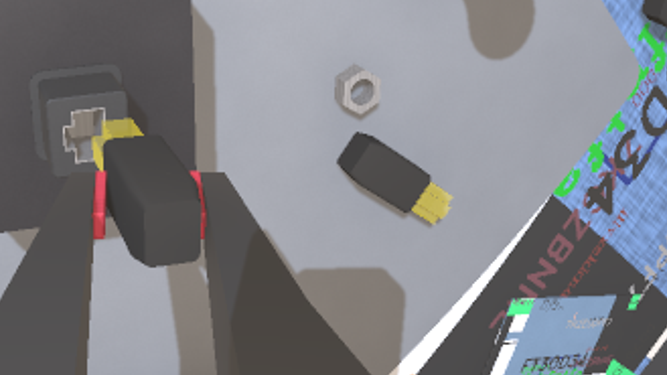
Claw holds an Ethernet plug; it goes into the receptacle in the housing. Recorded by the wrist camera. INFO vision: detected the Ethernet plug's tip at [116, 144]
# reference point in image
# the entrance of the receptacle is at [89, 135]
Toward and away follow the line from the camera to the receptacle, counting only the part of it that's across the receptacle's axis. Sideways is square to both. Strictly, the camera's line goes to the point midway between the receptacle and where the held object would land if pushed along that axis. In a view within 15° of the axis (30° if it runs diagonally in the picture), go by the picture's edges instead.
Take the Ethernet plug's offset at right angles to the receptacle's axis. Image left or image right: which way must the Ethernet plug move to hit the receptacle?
Image left

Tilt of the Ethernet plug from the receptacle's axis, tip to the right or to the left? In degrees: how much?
1 degree left

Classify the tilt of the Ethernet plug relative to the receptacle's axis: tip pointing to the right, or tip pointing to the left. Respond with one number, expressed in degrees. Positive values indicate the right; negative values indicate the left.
-1

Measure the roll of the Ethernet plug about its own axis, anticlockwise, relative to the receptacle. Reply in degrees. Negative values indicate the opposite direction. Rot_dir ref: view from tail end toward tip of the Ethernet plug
-2
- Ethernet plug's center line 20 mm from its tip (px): [138, 179]
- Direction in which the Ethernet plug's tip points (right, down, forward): [-0.23, -0.32, 0.92]
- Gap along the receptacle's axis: 7.6 mm
